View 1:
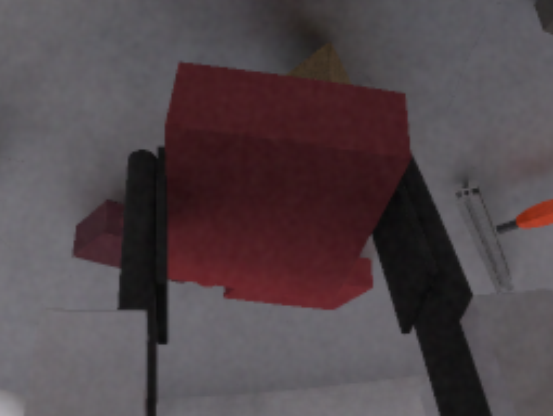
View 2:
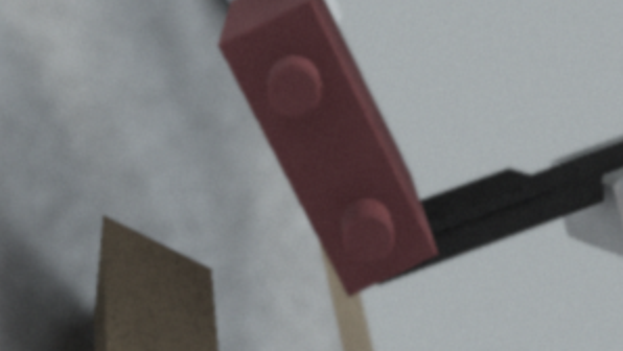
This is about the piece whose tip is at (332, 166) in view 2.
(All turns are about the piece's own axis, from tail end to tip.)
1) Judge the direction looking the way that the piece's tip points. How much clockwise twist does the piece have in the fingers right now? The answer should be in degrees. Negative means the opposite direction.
+10
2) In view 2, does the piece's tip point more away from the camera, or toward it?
toward
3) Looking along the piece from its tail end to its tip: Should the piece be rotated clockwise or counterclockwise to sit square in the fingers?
counterclockwise
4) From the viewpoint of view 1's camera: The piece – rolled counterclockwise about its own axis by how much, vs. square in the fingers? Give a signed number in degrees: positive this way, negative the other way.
-10
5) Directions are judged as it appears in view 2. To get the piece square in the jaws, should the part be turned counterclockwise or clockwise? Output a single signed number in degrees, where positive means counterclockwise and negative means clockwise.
-10
